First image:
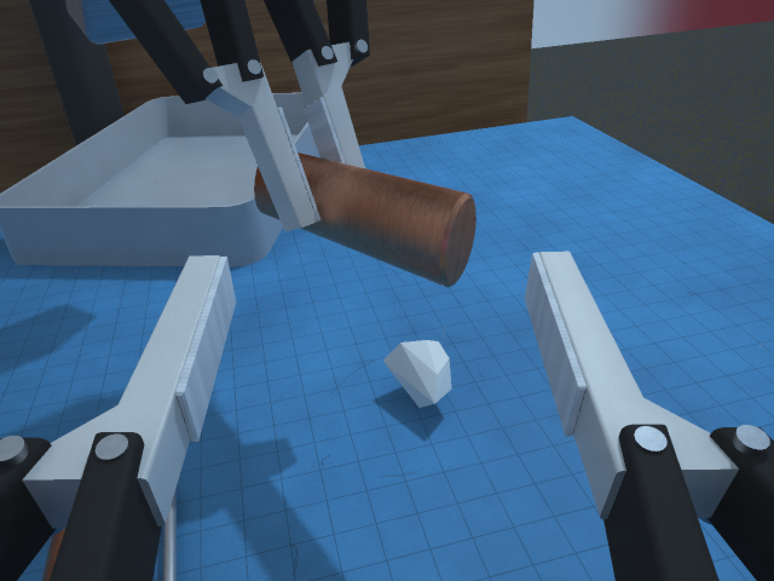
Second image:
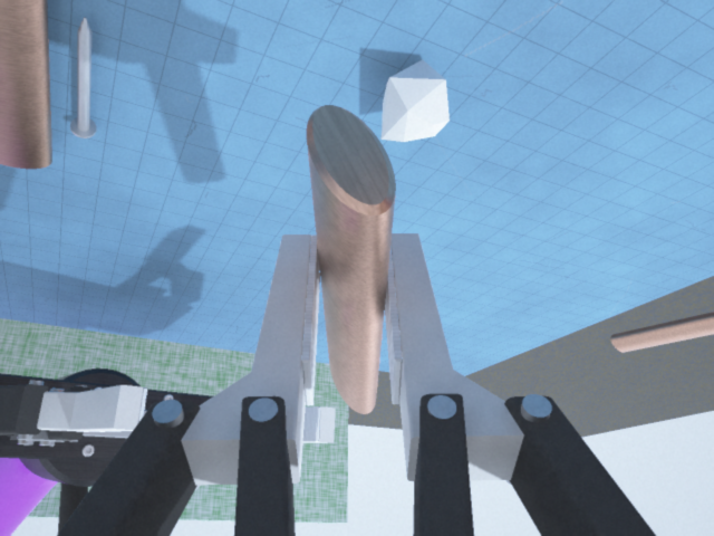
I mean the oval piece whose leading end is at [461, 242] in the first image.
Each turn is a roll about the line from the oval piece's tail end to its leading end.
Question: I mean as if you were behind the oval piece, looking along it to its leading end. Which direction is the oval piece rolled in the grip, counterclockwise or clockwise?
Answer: counterclockwise
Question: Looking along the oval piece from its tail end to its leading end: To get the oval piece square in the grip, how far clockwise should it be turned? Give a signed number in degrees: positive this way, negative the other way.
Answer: 21
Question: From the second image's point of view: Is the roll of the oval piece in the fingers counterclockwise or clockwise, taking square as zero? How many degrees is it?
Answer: 21° counterclockwise
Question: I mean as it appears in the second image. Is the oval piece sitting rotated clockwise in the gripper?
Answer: no
